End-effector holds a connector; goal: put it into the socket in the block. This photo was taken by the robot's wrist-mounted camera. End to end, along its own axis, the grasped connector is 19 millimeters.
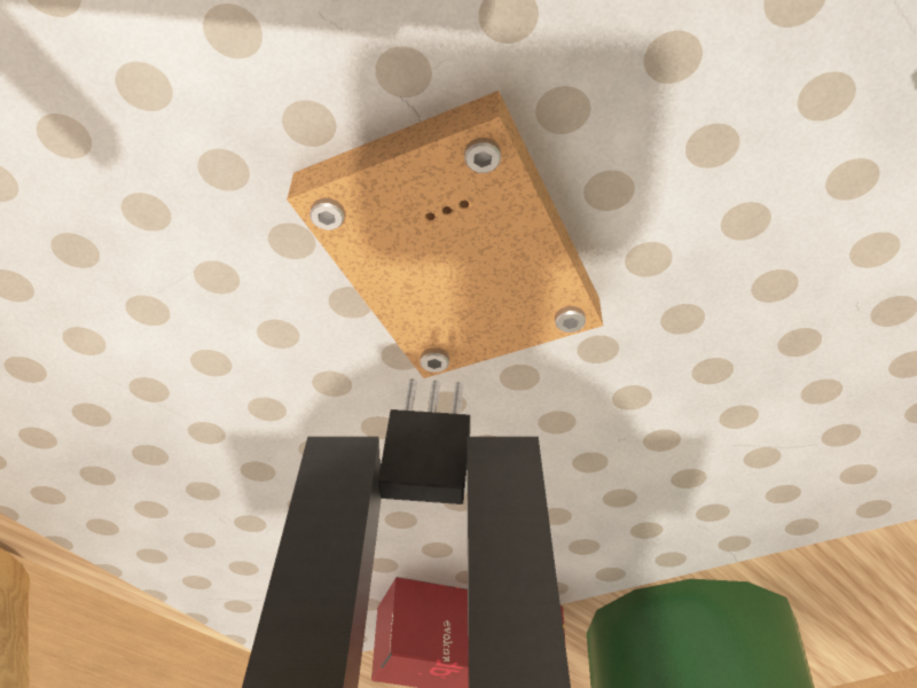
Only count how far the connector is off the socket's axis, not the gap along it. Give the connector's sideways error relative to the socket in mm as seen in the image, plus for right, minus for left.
-0.6 mm
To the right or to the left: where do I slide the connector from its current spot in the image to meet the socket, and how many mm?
To the right, 0.6 mm
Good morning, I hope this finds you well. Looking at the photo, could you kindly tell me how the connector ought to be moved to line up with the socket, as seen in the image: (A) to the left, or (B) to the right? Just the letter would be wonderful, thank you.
B
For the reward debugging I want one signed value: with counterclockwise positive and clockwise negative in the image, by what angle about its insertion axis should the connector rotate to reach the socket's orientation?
25°
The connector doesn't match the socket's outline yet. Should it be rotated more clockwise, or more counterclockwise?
It should be rotated more counterclockwise.
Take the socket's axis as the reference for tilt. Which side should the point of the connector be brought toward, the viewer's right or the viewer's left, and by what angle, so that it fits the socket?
The viewer's left, 4°
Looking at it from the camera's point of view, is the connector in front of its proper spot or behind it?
front
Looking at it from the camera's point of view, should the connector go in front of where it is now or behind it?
behind
